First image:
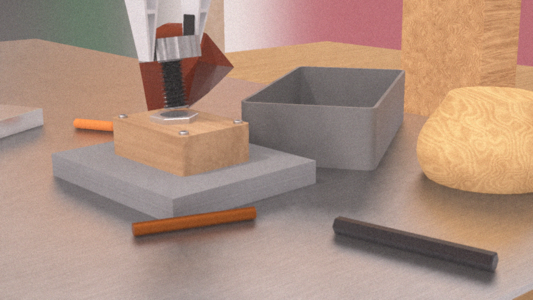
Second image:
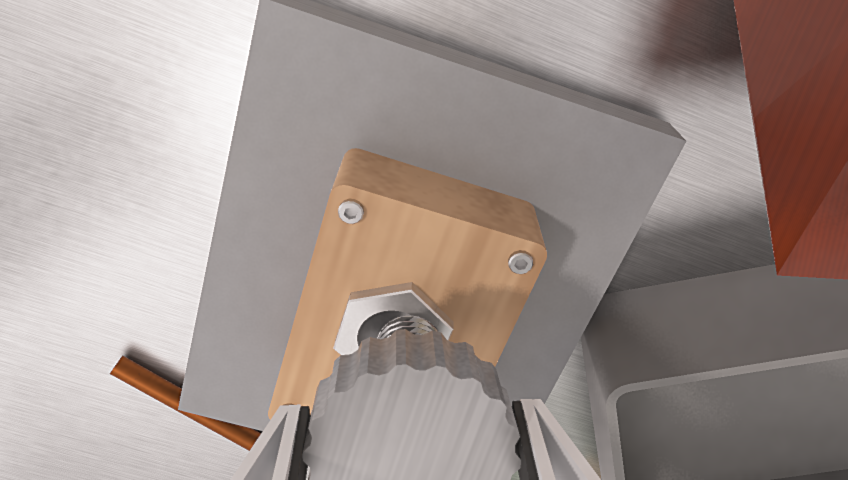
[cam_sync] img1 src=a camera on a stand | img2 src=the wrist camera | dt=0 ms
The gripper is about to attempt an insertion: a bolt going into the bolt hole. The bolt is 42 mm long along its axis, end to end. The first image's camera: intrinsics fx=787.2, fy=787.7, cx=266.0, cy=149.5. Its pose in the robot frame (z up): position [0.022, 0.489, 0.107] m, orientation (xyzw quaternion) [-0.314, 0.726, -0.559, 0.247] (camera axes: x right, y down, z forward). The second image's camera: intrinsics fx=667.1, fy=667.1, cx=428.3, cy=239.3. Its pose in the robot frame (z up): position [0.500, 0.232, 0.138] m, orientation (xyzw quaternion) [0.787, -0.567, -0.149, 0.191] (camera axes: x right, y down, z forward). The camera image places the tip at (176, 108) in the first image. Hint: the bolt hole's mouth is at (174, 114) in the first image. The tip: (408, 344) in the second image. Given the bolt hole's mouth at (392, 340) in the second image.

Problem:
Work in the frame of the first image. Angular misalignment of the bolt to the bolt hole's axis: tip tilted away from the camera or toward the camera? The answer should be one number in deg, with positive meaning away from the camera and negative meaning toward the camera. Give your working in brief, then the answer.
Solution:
If it were straight, the bolt would be seen about 79° from end-on
It's seen about 86° from end-on
Its rear end leans 86 - 79 = 7° away from the camera, so its tip points toward the camera
=> -7
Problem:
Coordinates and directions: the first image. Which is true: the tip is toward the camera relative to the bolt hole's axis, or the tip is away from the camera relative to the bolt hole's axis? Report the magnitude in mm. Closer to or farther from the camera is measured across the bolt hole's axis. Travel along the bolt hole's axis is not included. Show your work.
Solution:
The first image: tip at (176, 108), bolt hole at (174, 114)
The second image: tip at (408, 344), bolt hole at (392, 340)
Let g be the gap along the axis, d the offset away from the first image's camera, and s the offset to the right in the first image
s ≈ 1.5 mm
In the first image it looks 3.6 mm out along the axis: 0.98 g + 0.21 d = 3.6
In the second image it looks 3.9 mm across the axis (right is positive): 0.74 d + 0.67 s = 3.9
Solving: g = 2.8 mm, d = 3.9 mm
=> 3.9 mm away
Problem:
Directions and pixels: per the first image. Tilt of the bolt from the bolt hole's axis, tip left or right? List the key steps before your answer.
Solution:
Tip at (176, 108)
30 mm back along its center line: (170, 59)
If it were straight, that would be at (174, 59)
The difference has a component of 4.2 px left
At about 1.66 px/mm, that's 4.2 / 1.66 = 2.5 mm
Its rear end leans asin(2.5 / 30) = 5° that way, so its tip points right
=> Right
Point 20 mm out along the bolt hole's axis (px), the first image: (172, 81)
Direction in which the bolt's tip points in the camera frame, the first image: [0.11, 0.99, 0.13]
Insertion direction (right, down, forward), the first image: [0.01, 0.97, 0.25]
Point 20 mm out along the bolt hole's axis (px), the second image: (386, 396)
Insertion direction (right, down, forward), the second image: [0.02, -0.47, 0.88]
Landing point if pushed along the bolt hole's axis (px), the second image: (409, 336)
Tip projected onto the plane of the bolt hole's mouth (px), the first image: (176, 112)
